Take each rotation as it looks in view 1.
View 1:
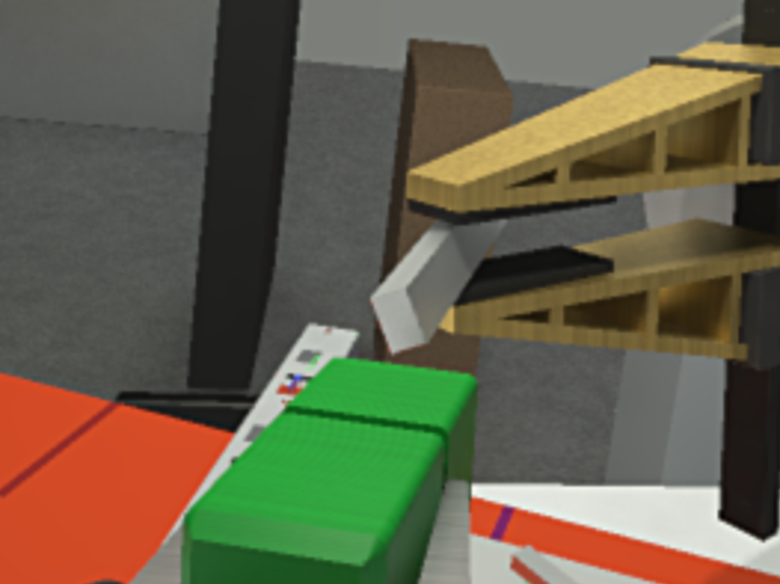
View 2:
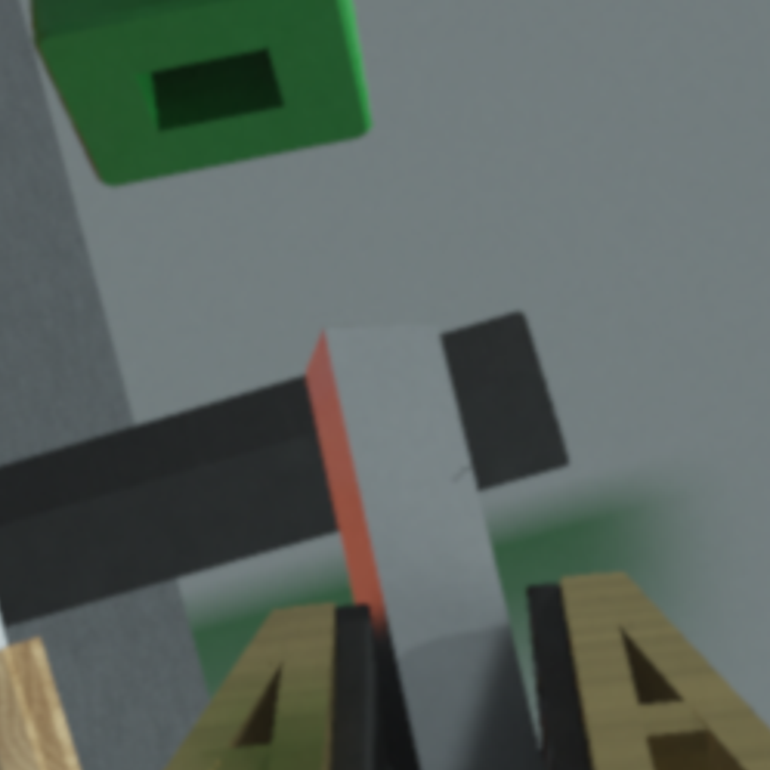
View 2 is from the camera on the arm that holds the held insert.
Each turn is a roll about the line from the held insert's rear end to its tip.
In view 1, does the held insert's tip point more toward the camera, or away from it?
toward
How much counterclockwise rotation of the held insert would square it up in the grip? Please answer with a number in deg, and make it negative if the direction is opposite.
-21
